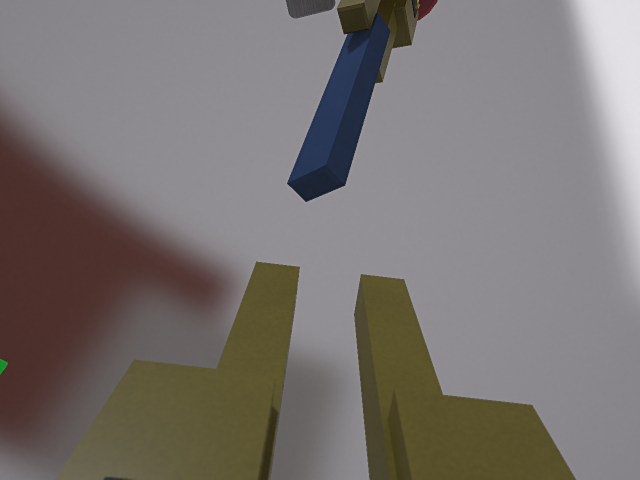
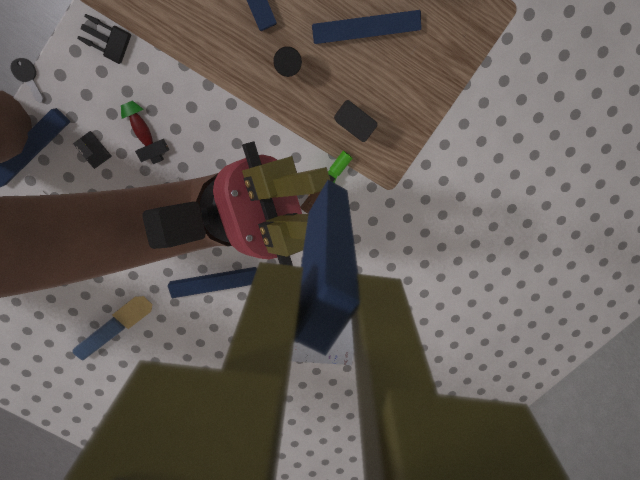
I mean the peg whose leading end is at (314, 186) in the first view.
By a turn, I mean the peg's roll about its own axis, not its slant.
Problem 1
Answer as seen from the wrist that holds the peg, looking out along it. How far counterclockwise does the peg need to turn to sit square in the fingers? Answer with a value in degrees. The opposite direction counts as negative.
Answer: 22

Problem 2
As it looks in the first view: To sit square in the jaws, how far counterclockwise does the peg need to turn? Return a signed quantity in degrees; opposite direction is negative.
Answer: -22

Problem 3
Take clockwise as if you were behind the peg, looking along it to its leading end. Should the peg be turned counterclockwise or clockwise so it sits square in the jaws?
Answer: Counterclockwise

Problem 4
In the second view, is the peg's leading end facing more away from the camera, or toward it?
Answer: Away
